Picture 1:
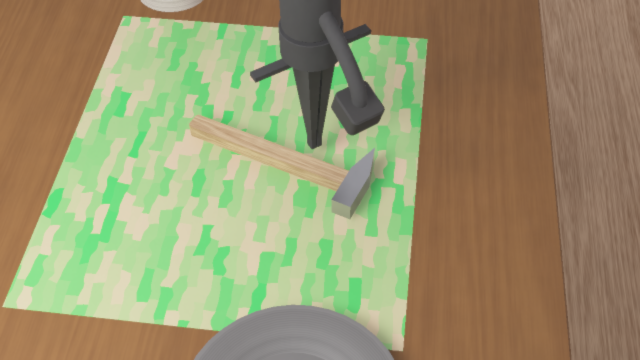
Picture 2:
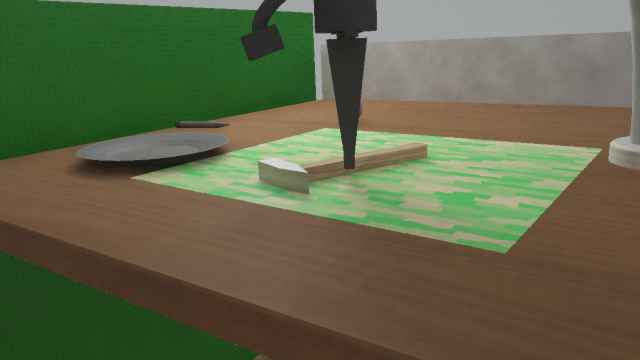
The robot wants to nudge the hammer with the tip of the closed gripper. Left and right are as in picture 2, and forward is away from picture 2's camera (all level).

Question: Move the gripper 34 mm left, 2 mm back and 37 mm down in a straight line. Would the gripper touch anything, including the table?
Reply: Yes
